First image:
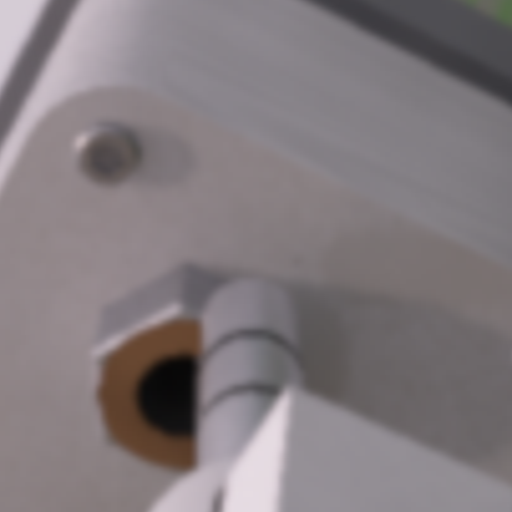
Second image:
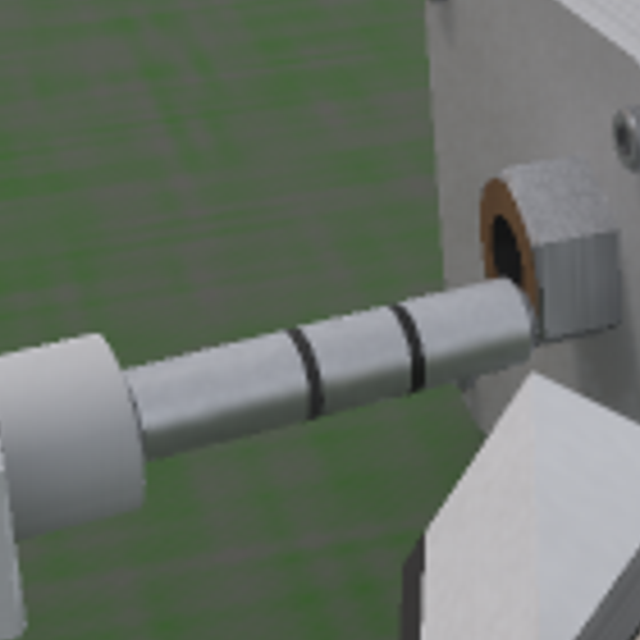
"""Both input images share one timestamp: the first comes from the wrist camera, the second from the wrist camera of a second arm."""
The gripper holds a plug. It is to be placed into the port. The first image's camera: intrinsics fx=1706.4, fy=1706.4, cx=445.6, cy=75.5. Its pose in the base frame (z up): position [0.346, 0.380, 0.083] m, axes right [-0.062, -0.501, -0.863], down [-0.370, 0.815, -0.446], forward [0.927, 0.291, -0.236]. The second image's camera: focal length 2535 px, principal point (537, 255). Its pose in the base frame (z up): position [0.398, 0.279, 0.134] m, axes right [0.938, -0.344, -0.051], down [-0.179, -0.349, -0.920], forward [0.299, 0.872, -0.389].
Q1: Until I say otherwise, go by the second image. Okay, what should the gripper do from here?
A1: Tilt the plug's rear end 2.7° up in the image and 5.3° away from the camera, pivoting on its tip. Move the plug 4 mm up in the image and 8 mm away from the camera. Then slide it straight in.
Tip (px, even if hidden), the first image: (249, 315)
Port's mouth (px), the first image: (185, 396)
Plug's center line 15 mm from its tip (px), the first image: (251, 420)
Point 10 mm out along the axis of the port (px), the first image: (173, 479)
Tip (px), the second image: (523, 318)
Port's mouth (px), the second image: (508, 261)
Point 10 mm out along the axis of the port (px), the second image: (378, 285)
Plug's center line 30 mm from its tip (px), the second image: (115, 421)
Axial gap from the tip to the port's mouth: 2 mm
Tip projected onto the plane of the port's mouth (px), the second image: (551, 312)
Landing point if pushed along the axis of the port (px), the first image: (251, 300)
